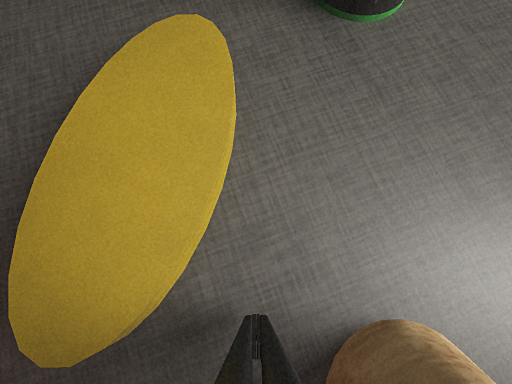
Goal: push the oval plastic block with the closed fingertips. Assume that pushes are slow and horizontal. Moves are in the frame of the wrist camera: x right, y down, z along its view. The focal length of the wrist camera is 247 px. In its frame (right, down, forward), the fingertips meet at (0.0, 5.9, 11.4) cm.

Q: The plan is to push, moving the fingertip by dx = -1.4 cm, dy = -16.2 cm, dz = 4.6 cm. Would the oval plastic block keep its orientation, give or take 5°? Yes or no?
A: Yes
